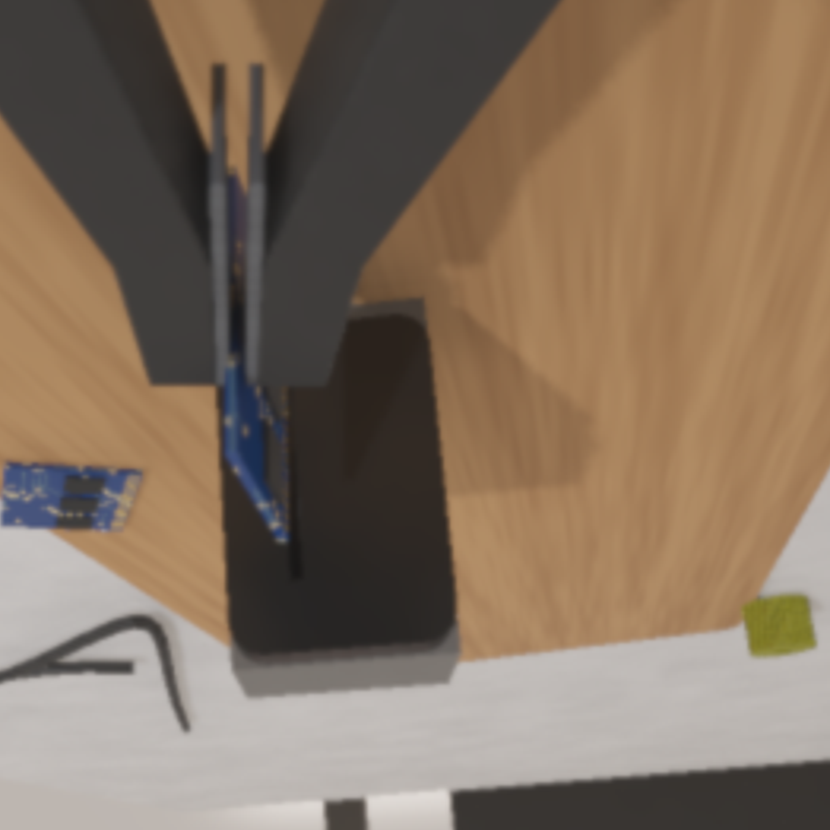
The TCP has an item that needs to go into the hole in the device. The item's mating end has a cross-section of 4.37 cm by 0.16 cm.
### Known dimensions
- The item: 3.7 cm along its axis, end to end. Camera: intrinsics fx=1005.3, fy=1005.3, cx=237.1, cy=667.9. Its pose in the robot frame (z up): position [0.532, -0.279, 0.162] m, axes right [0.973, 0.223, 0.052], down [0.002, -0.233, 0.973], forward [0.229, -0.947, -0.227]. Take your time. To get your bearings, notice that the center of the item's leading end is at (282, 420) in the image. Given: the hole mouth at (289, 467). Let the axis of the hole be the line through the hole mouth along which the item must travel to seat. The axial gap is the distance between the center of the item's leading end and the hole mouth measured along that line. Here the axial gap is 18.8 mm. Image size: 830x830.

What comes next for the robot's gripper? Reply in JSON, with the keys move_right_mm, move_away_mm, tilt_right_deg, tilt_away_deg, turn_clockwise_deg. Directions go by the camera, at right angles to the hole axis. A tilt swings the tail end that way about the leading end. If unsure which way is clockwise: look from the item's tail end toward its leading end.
{"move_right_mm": -0.1, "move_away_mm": -0.2, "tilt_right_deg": 7, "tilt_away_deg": 0, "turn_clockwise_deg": -3}

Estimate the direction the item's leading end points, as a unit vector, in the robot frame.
[0.45, -0.89, -0.01]

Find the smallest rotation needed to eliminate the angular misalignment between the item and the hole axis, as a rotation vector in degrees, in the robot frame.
[-1, 0, -7]
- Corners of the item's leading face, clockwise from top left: (276, 308), (285, 307), (288, 539), (279, 540)
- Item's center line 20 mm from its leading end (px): (257, 364)
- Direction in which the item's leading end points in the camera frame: [0.23, 0.20, 0.95]
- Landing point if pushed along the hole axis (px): (289, 465)
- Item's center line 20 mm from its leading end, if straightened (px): (272, 361)
